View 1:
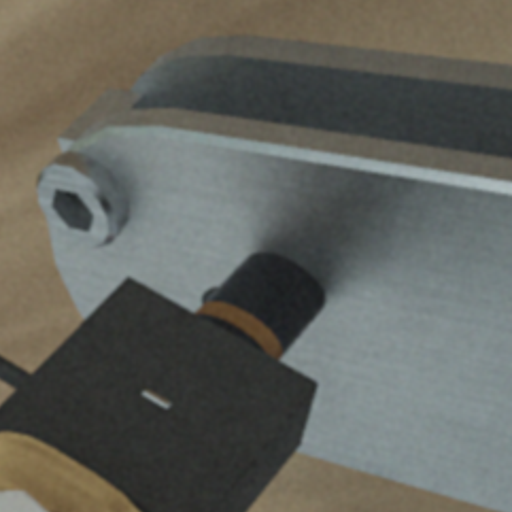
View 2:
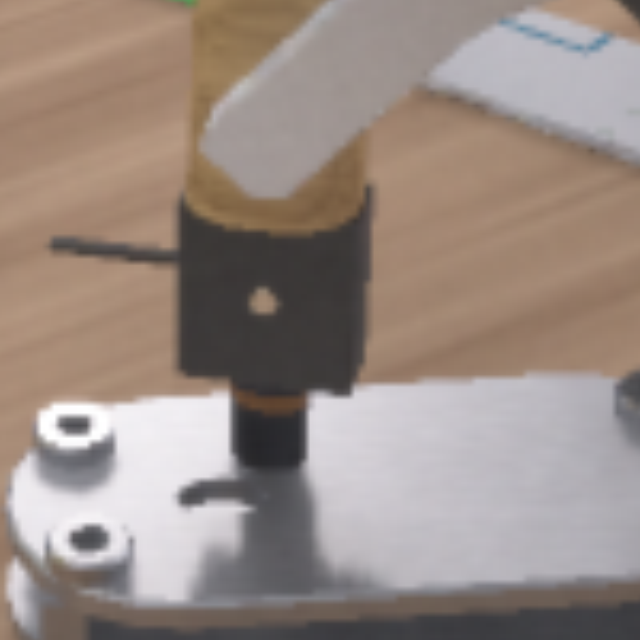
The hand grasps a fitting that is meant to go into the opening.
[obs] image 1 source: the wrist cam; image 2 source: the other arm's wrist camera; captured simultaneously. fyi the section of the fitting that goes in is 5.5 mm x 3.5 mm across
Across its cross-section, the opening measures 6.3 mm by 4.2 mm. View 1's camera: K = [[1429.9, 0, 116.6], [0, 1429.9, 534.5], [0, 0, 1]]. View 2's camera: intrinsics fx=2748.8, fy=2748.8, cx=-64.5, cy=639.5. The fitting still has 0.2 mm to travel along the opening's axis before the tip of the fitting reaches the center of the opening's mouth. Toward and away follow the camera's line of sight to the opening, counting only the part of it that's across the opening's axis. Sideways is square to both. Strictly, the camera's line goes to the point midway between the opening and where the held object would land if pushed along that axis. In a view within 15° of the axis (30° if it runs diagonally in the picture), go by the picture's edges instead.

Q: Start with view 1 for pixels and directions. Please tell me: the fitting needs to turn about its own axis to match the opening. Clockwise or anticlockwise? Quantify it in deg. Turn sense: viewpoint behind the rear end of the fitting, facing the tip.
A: Anticlockwise, 20.5 degrees
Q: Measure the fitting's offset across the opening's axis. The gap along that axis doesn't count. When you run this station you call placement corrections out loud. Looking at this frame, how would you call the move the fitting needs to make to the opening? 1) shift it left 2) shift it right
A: 1
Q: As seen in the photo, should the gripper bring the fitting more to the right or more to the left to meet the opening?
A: It should bring it more to the left.
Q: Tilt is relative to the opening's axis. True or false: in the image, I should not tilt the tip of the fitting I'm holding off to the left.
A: False
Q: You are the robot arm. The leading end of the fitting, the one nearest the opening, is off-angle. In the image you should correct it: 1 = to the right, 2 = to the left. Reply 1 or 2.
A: 2
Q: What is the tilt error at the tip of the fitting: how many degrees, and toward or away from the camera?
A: 2.1° away from the camera
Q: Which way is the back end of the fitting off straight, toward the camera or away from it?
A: Toward the camera, by 2.1°.
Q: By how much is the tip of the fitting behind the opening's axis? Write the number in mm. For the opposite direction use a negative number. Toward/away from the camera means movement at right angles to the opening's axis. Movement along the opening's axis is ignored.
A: -5
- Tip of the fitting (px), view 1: (286, 280)
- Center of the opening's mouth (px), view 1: (244, 315)
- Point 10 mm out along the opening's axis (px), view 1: (155, 422)
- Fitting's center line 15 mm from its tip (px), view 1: (141, 443)
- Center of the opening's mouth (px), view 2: (219, 496)
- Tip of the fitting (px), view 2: (268, 458)
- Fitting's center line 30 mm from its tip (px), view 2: (279, 75)
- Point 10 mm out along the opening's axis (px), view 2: (222, 380)
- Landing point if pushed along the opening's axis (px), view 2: (268, 460)
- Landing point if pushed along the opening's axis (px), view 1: (288, 278)
